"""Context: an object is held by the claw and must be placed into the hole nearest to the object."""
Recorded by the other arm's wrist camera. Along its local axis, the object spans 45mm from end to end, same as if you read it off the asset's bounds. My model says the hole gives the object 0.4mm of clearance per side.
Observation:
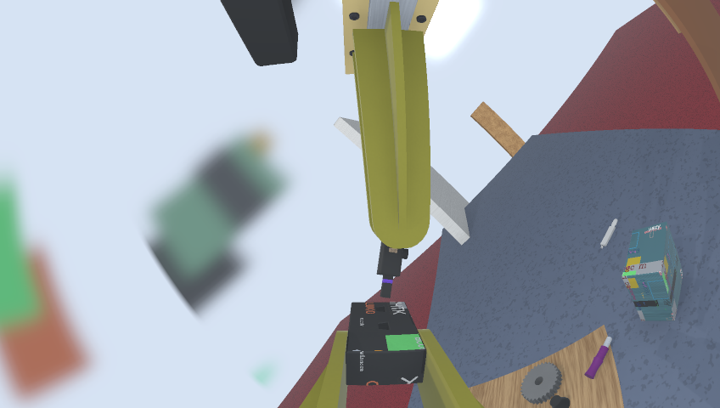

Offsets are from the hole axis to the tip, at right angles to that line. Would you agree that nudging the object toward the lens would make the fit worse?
No
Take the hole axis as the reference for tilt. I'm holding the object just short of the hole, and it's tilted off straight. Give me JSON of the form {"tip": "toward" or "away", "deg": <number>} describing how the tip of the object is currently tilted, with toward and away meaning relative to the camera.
{"tip": "toward", "deg": 18.3}
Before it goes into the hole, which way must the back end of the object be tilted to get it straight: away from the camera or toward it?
The back end must be tilted 18.3° toward the camera.
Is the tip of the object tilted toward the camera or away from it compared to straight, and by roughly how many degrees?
Toward the camera, 18.3°
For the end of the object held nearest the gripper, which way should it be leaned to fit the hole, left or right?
left
